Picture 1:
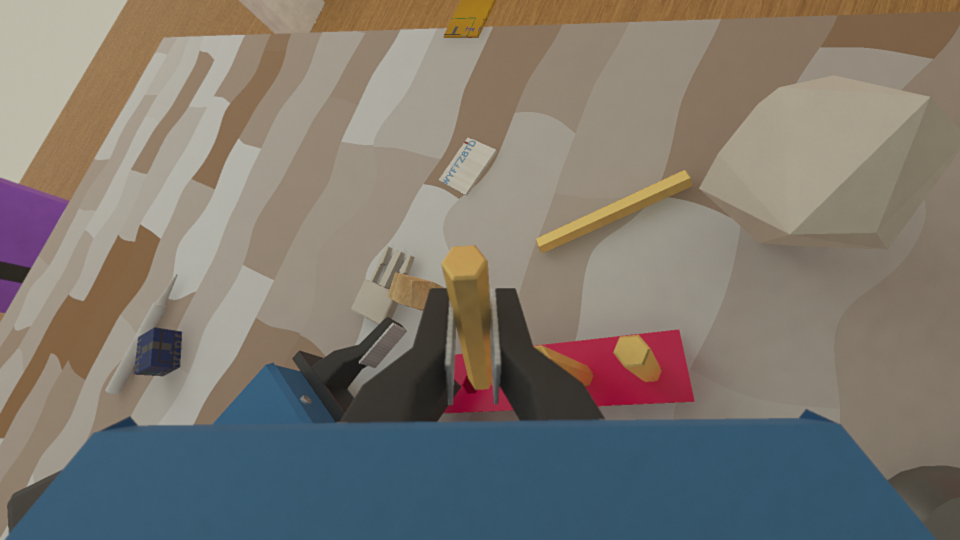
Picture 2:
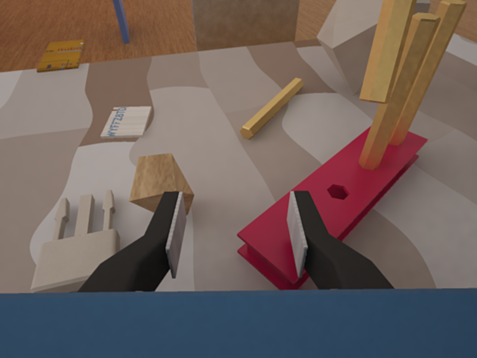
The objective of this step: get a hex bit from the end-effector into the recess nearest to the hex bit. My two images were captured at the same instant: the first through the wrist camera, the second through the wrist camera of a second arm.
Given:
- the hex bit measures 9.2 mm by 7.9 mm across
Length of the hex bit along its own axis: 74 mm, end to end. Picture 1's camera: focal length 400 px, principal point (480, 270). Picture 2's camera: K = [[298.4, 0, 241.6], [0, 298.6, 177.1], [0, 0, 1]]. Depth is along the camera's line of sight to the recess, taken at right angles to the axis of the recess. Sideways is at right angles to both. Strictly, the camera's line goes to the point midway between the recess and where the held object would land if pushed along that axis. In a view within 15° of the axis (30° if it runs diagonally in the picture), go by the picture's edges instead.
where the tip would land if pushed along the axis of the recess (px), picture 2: (341, 194)
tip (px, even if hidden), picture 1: (481, 378)
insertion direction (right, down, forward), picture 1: [0.43, 0.30, 0.85]
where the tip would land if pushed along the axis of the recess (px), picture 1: (523, 384)
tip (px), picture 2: (373, 102)
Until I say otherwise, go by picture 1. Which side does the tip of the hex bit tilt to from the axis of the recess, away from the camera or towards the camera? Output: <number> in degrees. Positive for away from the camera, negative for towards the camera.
20
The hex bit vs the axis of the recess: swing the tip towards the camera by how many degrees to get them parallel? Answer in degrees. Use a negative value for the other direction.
20
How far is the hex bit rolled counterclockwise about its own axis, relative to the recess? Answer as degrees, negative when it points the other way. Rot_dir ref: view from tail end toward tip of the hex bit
3
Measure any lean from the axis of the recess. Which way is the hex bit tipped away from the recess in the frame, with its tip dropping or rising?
dropping
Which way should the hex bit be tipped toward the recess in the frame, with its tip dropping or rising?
rising
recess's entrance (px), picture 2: (338, 191)
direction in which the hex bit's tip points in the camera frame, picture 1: [0.05, 0.54, 0.84]
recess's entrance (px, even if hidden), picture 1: (523, 380)
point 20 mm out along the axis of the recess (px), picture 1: (506, 377)
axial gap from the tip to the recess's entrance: 43.1 mm
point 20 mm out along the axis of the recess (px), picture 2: (350, 155)
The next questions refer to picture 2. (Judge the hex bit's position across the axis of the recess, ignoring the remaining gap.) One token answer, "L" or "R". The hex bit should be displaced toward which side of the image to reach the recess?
L
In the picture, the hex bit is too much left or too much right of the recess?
Too much right
